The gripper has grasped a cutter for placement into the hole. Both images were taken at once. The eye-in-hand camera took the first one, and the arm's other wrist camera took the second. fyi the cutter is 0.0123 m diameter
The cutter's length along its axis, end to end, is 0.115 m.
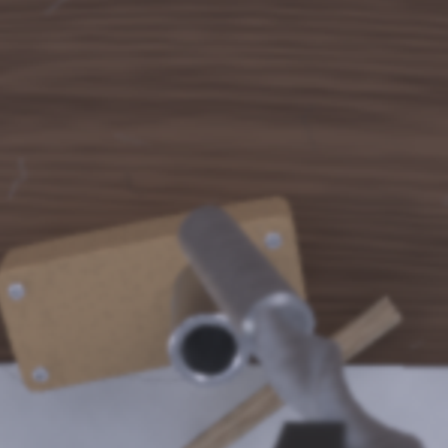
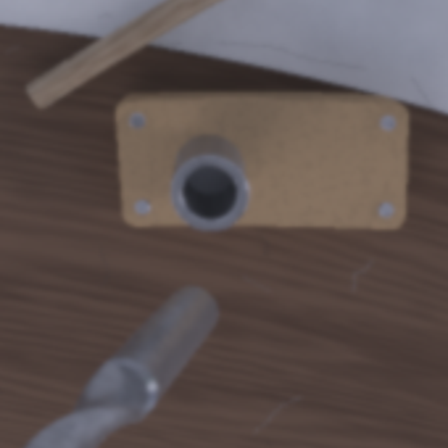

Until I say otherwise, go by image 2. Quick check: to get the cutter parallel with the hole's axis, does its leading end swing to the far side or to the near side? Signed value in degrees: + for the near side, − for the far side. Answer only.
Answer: 1
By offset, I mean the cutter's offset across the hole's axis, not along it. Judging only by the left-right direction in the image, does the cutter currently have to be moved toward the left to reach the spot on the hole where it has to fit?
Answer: No
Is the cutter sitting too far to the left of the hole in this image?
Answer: Yes
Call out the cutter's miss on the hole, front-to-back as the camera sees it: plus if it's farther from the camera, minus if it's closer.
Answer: +28 mm
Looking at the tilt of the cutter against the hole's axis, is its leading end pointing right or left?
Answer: Right
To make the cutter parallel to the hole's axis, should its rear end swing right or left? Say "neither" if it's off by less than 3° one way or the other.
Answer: Right
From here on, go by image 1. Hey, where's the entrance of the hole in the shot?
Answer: [209, 352]
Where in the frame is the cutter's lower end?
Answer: [205, 232]
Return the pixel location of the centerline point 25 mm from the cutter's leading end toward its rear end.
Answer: [237, 274]
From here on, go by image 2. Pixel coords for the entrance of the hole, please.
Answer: [209, 193]
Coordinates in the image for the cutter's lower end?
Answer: [193, 309]
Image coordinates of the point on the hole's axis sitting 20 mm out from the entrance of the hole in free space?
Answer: [210, 214]
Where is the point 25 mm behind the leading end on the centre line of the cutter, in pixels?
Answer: [164, 344]
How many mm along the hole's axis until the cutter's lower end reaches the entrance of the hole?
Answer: 1 mm
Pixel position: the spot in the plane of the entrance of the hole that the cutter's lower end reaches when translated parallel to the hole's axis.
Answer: [194, 308]
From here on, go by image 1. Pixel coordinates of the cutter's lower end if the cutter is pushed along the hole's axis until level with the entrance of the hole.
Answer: [205, 230]
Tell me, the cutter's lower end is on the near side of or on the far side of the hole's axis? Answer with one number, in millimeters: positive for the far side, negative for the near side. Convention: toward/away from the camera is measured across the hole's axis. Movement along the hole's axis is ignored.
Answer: -28
